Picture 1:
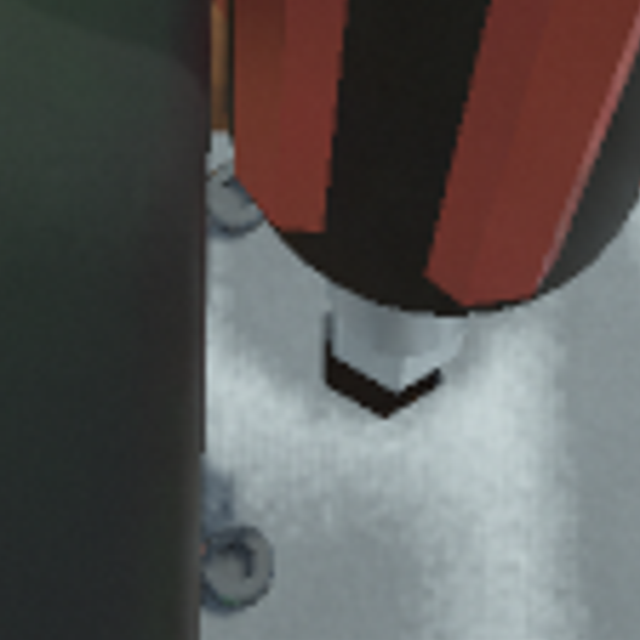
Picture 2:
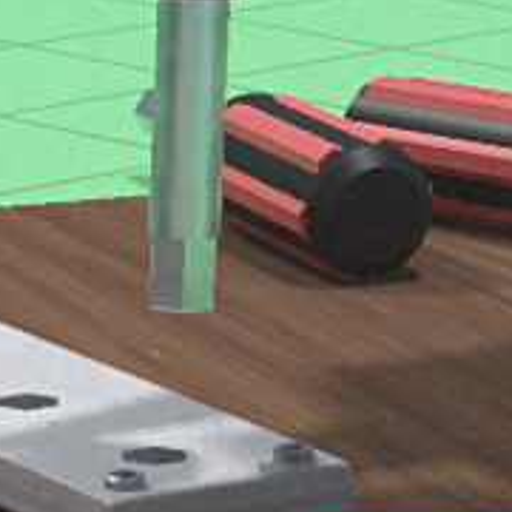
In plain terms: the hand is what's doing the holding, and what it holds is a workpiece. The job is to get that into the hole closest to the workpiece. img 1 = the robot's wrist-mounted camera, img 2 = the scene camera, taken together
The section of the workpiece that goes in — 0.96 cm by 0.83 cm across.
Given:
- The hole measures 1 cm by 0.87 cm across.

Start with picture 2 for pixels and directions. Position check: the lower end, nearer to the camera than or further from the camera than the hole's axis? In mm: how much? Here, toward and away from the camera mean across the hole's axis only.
further, 1.8 mm
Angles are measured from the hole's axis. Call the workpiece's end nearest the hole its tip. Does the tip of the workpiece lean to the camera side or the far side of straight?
It leans to the camera side, by 2°.
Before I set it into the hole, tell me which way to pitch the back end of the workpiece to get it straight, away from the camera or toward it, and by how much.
Toward the camera by 2°
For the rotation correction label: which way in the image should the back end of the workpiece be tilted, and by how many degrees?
Left, 2°
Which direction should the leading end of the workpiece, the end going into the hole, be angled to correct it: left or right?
right
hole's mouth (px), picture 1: x=381, y=350
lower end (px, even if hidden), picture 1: x=393, y=320
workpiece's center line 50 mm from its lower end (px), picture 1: x=447, y=65
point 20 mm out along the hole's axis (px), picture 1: x=395, y=262
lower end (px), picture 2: x=180, y=307
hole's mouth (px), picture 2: x=155, y=455
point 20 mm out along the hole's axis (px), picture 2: x=155, y=309
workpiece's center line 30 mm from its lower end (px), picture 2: x=190, y=83
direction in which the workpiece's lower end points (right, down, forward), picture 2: [-0.05, 0.97, 0.22]
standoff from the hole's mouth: 19.9 mm
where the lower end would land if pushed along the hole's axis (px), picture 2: x=180, y=452
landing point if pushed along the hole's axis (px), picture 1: x=380, y=403
